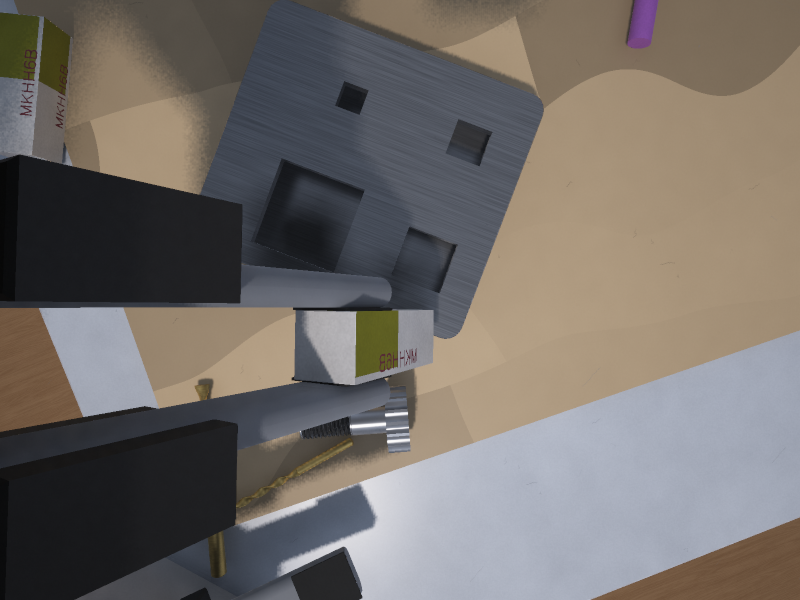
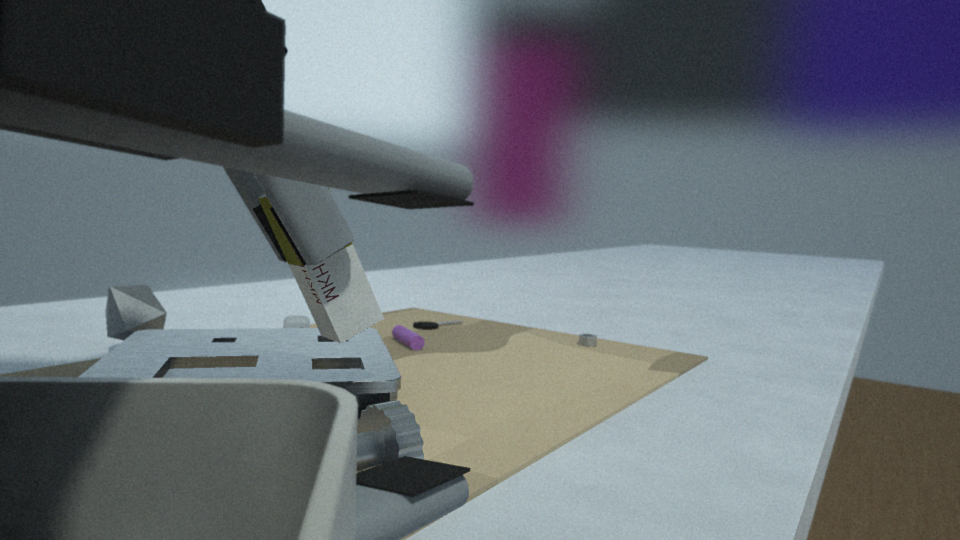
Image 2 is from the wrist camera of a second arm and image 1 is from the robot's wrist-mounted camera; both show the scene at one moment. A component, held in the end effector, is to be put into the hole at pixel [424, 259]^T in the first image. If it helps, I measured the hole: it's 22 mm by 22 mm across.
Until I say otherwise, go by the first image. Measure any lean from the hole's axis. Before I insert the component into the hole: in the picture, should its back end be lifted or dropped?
Dropped
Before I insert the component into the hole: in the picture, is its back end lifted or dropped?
Lifted
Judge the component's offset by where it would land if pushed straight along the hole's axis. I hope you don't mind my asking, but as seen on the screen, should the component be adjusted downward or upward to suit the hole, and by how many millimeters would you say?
Upward, 30 mm
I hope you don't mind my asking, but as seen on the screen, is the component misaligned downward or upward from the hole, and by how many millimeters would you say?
Downward, 30 mm
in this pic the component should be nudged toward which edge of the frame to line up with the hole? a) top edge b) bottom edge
a
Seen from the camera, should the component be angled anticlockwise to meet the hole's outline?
No
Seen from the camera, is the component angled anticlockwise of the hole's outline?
Yes
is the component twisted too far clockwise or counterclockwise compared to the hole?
counterclockwise
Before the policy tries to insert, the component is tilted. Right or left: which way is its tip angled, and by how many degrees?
Right, 25 degrees
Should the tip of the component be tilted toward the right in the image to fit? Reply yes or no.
no
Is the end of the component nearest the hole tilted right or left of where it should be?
right
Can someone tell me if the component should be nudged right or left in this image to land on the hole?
It should be nudged right.
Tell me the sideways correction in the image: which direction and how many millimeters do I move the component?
Right, 7 mm
